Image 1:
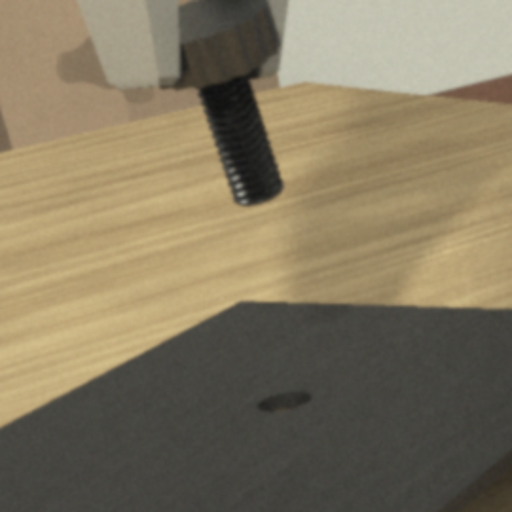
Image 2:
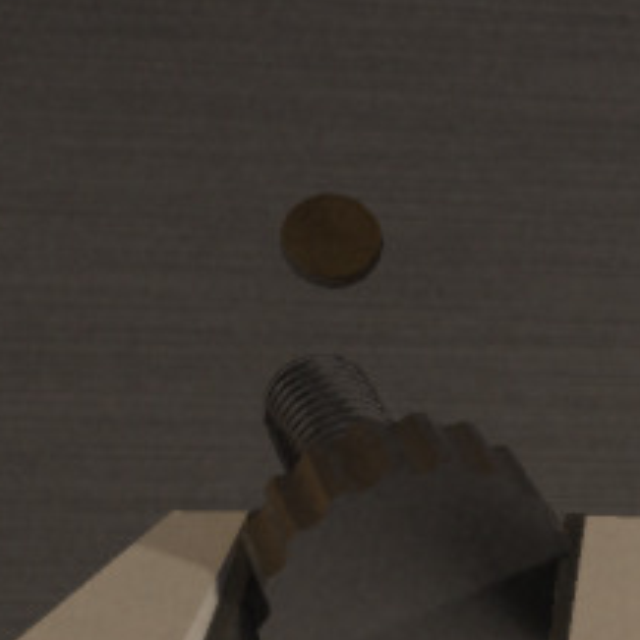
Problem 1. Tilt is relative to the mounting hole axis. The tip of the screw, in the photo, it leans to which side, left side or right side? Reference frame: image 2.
left
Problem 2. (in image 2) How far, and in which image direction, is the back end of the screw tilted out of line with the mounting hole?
13° to the right
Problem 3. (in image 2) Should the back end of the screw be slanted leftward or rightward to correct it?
It should be slanted leftward.
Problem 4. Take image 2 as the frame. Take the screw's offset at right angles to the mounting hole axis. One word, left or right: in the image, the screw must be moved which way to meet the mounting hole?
right
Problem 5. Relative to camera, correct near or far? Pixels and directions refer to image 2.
Far
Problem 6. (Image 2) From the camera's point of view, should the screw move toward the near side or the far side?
Toward the far side.
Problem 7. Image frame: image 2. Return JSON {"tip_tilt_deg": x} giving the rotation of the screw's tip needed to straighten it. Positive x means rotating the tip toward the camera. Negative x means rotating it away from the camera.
{"tip_tilt_deg": 2}
